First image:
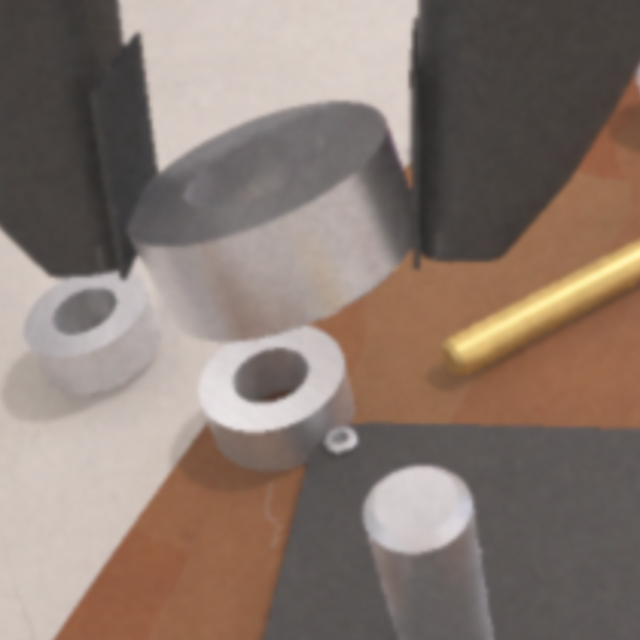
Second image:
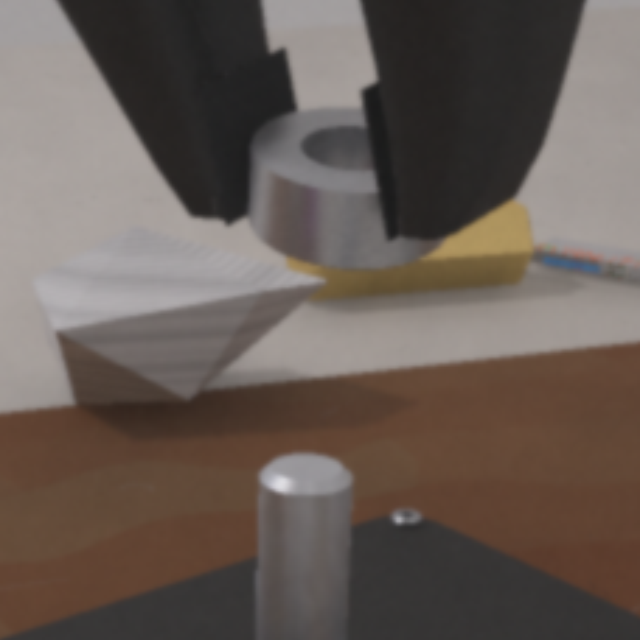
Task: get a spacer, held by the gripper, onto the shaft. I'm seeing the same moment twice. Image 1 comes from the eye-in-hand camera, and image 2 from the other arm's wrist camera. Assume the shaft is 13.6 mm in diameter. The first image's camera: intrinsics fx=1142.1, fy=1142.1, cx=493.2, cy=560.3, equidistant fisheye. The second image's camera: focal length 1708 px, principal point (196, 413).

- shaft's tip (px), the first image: (415, 500)
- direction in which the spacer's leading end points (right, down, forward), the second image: [-0.02, 0.83, 0.55]
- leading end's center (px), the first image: (293, 261)
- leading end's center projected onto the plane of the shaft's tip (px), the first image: (357, 497)
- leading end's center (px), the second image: (348, 223)
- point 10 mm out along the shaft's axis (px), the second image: (308, 402)
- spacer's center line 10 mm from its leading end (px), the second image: (353, 155)
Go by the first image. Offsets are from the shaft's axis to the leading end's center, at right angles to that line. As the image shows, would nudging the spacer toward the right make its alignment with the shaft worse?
No
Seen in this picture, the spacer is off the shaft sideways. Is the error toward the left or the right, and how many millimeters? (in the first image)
Toward the left, 6.9 mm
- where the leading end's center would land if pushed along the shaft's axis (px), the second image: (338, 483)
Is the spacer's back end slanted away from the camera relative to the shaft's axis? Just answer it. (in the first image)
yes
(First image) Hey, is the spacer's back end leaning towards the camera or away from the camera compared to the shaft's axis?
away
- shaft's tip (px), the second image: (306, 467)
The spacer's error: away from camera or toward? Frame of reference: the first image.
Away from the camera.
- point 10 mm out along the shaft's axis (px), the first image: (404, 447)
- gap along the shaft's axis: 37.9 mm
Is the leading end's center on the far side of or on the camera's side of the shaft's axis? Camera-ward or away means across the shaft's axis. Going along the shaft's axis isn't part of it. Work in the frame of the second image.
camera's side
